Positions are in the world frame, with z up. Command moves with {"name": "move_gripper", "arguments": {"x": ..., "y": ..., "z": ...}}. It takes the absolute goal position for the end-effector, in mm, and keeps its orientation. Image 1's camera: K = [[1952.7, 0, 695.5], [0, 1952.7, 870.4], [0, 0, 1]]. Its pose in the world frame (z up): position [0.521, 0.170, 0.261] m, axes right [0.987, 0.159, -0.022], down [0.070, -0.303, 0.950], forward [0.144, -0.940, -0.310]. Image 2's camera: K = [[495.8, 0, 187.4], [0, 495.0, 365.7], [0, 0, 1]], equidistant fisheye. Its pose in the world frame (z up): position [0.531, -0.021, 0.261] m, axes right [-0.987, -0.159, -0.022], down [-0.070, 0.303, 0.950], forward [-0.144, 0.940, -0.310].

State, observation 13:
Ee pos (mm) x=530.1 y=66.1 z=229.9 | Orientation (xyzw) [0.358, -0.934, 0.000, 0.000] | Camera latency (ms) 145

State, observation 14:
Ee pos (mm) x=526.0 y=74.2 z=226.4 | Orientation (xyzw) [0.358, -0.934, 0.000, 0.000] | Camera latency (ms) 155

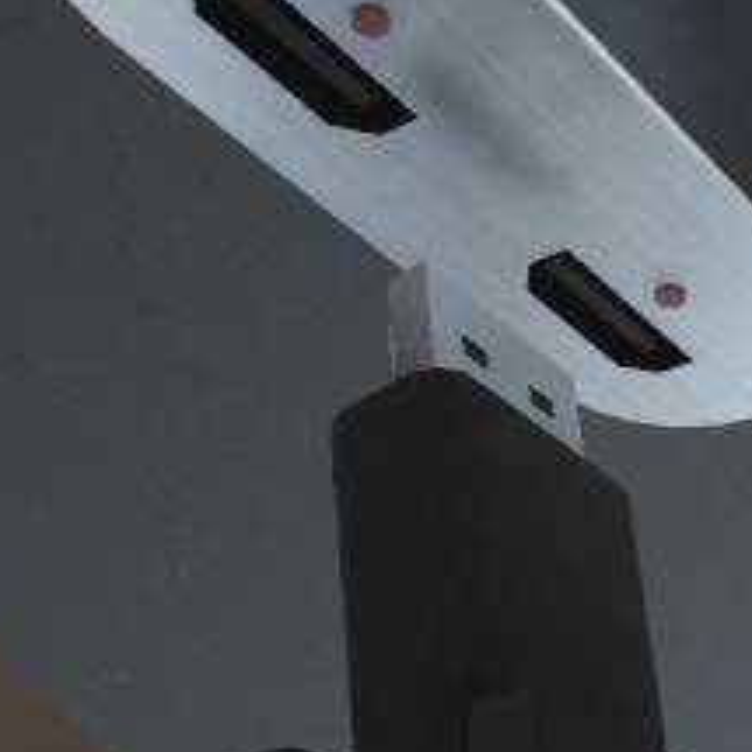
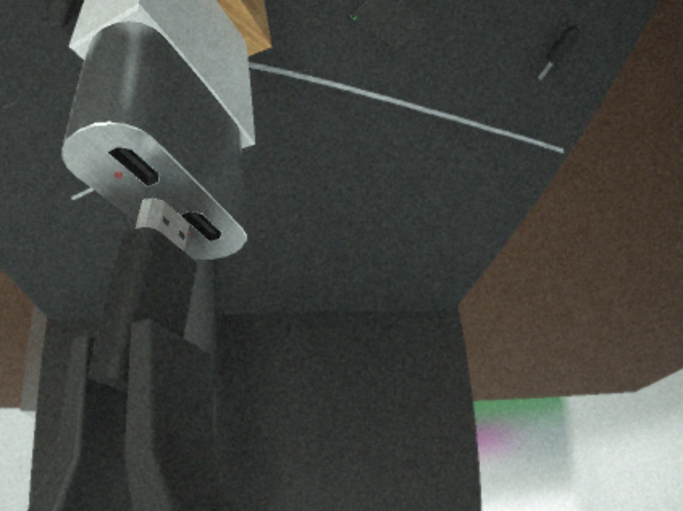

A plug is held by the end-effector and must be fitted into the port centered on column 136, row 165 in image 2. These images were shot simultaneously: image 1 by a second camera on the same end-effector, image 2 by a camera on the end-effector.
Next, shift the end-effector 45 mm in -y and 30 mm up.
{"name": "move_gripper", "arguments": {"x": 526.0, "y": 29.2, "z": 256.4}}

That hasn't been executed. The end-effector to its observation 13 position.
{"name": "move_gripper", "arguments": {"x": 530.1, "y": 66.1, "z": 229.9}}
